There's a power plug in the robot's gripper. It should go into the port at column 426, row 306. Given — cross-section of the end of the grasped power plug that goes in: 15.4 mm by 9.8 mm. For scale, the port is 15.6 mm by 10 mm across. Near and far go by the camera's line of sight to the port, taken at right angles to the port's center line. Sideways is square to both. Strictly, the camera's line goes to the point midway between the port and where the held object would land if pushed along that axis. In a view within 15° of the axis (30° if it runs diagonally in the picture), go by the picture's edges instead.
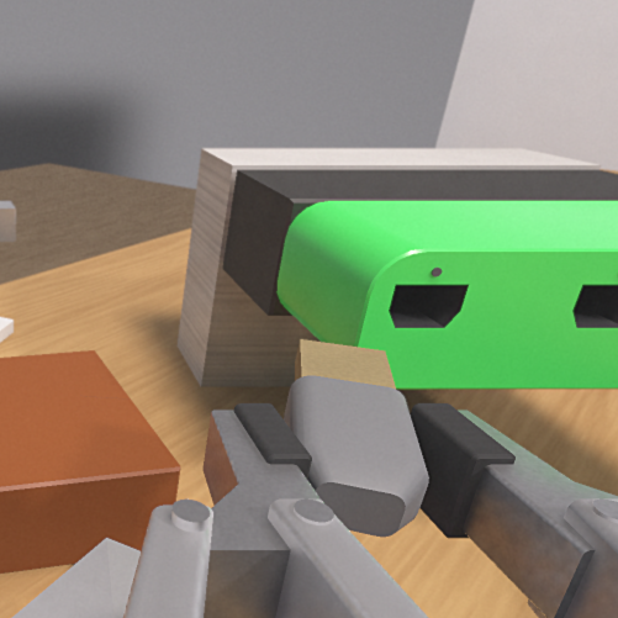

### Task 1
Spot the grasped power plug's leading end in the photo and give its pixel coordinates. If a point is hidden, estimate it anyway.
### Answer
(336, 365)
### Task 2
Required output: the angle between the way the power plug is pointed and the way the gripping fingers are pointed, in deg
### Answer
21.0
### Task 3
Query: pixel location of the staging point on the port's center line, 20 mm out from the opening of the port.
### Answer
(487, 344)
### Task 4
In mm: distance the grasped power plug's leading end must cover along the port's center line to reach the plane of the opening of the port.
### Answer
13.0 mm
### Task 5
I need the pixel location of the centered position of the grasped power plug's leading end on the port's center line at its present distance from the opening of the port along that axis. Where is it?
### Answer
(463, 330)
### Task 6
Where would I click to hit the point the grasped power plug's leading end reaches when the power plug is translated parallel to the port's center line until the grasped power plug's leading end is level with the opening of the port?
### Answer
(309, 339)
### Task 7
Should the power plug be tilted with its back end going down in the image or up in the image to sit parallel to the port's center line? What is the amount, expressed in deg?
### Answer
13.6° up
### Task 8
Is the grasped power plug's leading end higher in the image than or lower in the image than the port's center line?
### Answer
Lower
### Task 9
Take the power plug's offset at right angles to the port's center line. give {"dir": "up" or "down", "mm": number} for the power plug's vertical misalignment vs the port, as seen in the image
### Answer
{"dir": "down", "mm": 20.0}
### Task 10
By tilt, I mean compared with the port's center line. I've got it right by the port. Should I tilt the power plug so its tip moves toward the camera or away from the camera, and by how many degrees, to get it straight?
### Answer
Tip toward the camera, 16.0°
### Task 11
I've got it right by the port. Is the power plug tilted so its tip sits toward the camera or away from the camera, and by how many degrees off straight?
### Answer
Tip away from the camera, 16.0°
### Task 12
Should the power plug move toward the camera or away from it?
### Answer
away
